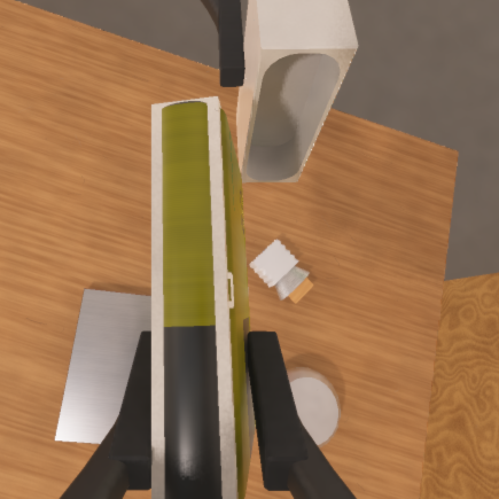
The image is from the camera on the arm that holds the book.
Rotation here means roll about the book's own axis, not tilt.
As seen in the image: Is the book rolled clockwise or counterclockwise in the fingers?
Counterclockwise
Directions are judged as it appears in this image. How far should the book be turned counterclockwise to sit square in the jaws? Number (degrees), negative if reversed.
-10
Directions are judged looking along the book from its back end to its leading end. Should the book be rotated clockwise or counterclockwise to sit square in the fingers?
Clockwise
